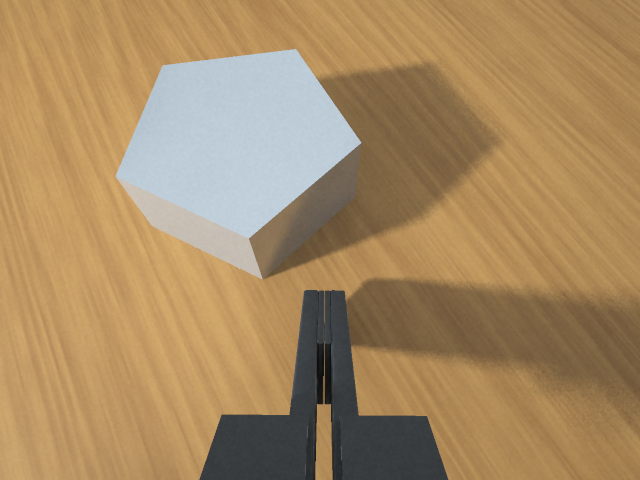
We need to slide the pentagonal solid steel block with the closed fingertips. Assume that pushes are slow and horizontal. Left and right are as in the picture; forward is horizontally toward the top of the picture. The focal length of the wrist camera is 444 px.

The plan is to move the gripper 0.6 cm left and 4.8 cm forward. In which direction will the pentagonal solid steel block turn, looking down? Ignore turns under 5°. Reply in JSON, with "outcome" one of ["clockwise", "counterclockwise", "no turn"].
{"outcome": "counterclockwise"}

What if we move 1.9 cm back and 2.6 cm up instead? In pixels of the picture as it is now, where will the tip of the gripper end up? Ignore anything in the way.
(324, 365)
